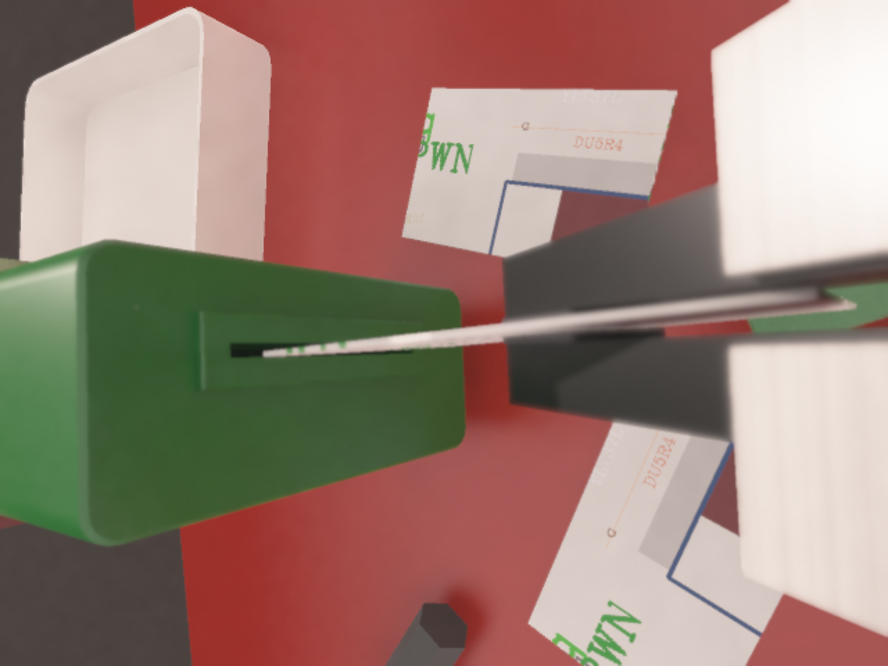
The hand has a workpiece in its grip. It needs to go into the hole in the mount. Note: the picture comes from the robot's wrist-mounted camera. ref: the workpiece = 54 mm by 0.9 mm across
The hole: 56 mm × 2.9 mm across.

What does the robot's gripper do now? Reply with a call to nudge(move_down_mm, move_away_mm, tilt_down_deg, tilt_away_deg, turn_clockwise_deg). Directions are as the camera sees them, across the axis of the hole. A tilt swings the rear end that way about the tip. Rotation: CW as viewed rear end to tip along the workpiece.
nudge(-0.4, -2.1, 2, 5, 1)
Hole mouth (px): (337, 349)
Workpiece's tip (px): (370, 348)
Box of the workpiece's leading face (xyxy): [269, 343, 443, 356]
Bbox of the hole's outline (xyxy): [229, 342, 412, 358]
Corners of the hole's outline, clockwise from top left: (229, 342), (412, 342), (412, 353), (230, 358)
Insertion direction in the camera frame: [-0.83, 0.06, 0.56]
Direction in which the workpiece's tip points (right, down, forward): [-0.77, 0.09, 0.63]
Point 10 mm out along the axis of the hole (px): (371, 347)
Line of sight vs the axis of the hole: 45.5 degrees
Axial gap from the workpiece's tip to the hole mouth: 0.78 cm
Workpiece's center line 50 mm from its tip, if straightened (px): (589, 335)
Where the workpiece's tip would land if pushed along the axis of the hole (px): (344, 350)
